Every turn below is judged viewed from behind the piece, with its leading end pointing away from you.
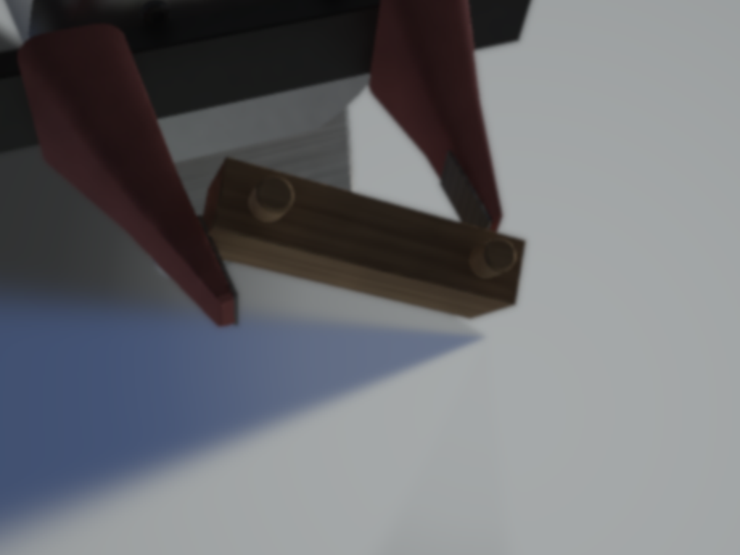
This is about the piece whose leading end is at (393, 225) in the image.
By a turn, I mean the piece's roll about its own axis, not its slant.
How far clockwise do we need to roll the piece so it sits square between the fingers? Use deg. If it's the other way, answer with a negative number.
30
